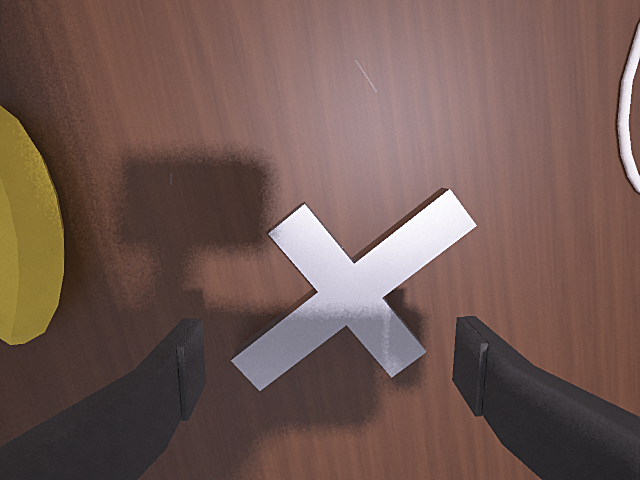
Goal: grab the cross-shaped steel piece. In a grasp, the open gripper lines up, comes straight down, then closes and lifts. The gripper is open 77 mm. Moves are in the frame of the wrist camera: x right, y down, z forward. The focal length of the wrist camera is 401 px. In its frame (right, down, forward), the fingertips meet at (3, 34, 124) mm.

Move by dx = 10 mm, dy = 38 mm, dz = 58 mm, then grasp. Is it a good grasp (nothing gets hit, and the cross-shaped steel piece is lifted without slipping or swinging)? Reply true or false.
false

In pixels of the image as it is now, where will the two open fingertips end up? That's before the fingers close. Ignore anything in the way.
(262, 401) and (432, 398)
